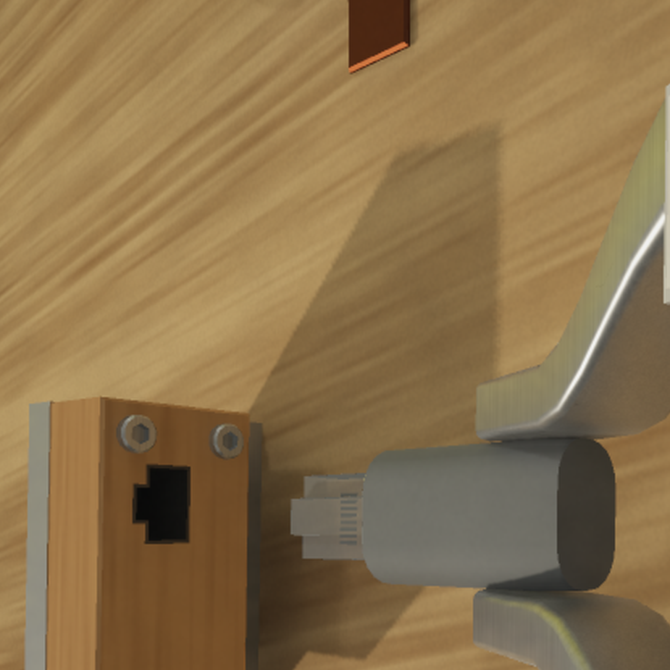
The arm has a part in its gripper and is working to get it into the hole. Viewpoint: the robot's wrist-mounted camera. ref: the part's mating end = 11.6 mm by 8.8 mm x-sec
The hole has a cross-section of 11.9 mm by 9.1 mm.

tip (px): (320, 518)
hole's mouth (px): (168, 504)
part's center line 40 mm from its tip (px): (543, 515)
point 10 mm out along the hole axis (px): (203, 504)
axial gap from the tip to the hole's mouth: 36.1 mm
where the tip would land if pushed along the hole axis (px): (179, 515)
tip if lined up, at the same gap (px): (309, 505)
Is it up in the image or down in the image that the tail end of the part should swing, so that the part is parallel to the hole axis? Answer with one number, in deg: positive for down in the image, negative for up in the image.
1.2
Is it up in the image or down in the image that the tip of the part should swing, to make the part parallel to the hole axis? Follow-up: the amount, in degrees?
up, 1.2°
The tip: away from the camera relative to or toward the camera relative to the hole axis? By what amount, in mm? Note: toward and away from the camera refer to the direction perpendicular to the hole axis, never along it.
away, 2.1 mm
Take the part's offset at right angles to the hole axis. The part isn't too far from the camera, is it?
Yes, it is.
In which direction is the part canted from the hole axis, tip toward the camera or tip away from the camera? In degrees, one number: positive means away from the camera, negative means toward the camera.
-0.2
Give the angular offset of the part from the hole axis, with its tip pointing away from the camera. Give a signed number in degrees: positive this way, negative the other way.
-0.2
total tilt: 1.3°
